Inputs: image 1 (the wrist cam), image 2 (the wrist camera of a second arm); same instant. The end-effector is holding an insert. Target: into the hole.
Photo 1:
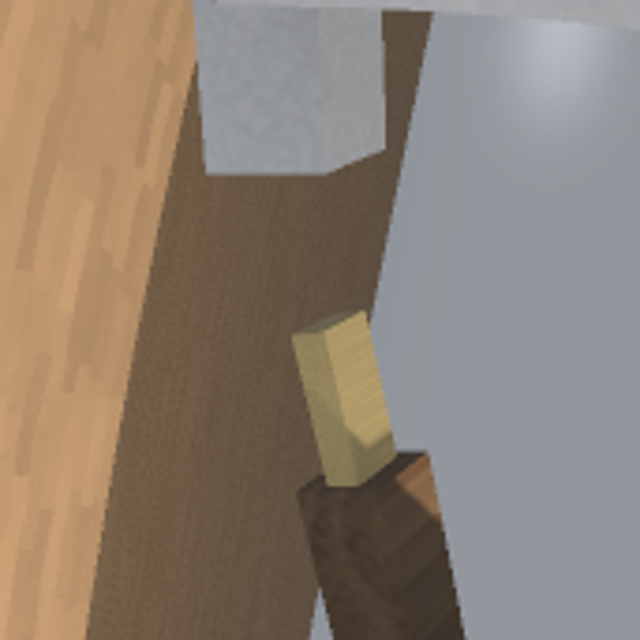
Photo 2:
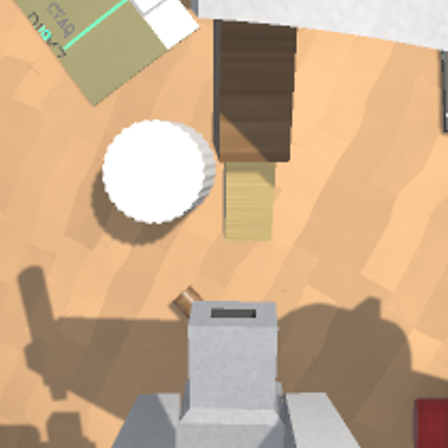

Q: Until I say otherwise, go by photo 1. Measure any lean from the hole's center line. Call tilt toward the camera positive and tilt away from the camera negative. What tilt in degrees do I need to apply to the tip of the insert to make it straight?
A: +6°
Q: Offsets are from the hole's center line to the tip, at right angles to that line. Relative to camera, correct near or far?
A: Far
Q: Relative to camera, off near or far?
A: Near
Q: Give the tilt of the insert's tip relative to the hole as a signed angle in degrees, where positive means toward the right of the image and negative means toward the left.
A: -10°
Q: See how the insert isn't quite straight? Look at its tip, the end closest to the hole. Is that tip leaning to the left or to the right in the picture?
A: Left
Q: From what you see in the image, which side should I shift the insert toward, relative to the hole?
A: The left
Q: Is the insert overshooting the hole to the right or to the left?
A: right
